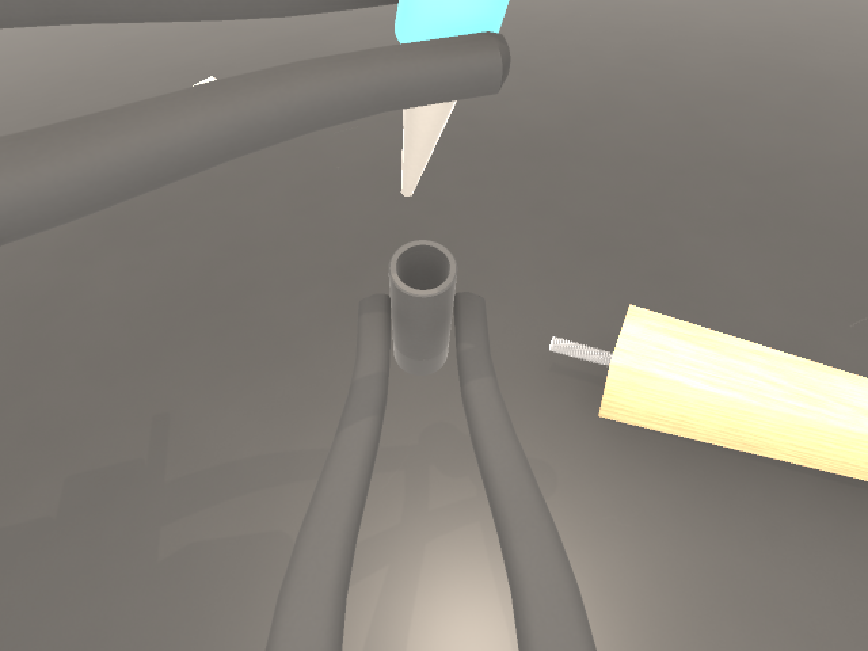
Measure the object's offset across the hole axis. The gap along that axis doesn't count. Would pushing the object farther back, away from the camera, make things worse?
Yes

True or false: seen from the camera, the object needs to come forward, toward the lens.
True

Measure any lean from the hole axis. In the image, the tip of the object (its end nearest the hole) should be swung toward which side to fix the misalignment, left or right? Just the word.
right

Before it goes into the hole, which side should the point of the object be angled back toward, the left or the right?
It should be angled back toward the right.

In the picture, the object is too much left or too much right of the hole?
Too much left

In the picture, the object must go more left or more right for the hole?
More right

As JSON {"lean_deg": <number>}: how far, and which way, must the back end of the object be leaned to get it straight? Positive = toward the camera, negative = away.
{"lean_deg": 4}

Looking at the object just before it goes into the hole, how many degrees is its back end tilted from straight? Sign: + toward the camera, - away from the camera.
-4°
